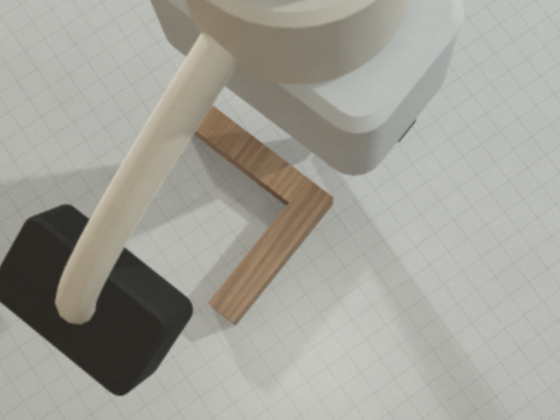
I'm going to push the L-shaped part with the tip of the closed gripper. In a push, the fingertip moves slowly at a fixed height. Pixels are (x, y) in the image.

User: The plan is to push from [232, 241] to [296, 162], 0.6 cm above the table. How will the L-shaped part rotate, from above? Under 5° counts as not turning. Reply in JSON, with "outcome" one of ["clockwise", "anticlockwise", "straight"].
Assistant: {"outcome": "straight"}
